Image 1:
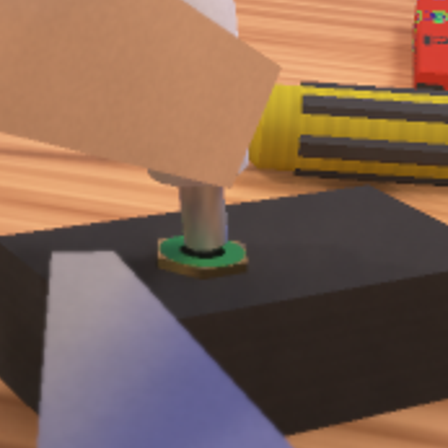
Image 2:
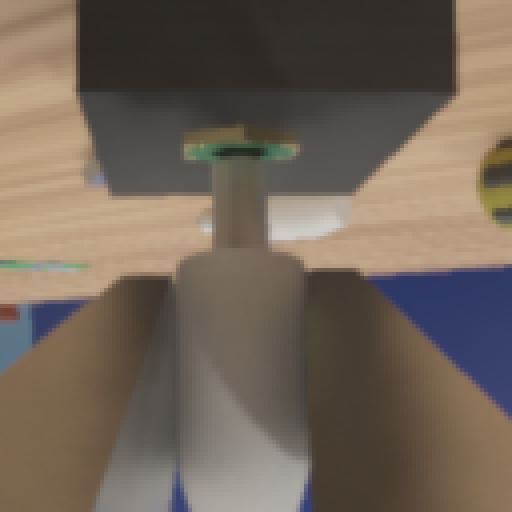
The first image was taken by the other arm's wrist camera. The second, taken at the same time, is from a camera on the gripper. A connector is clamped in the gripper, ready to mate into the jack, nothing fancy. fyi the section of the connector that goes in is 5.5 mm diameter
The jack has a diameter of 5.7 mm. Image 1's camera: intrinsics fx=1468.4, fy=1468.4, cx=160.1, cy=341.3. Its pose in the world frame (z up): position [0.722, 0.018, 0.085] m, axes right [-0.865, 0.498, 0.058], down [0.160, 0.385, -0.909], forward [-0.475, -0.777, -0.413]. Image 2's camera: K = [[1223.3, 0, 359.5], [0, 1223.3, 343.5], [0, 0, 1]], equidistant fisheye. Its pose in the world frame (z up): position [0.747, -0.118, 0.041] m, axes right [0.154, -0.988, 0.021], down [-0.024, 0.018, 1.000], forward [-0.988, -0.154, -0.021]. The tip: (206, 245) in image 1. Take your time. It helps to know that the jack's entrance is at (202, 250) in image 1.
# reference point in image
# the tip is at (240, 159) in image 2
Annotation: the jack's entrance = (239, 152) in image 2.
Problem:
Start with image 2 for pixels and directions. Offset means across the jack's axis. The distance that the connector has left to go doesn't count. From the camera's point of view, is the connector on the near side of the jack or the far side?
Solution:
The far side.
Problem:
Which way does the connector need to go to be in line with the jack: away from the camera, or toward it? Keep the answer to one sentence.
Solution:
It needs to go toward the camera.
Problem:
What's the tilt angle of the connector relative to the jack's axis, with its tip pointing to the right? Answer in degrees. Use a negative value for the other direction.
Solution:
0.3
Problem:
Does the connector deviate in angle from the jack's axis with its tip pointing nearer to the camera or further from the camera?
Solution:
Further
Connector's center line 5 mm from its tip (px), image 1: (203, 209)
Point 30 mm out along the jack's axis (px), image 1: (220, 7)
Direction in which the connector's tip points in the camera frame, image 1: [0.11, 0.85, 0.51]
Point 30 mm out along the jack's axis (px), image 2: (245, 462)
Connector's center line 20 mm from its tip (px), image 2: (242, 359)
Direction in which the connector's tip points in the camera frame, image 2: [-0.04, -0.97, 0.23]
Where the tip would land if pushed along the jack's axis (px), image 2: (240, 153)
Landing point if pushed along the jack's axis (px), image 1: (206, 249)
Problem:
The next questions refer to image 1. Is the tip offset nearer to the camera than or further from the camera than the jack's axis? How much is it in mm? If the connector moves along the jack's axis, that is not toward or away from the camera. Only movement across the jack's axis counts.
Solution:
0.4 mm further
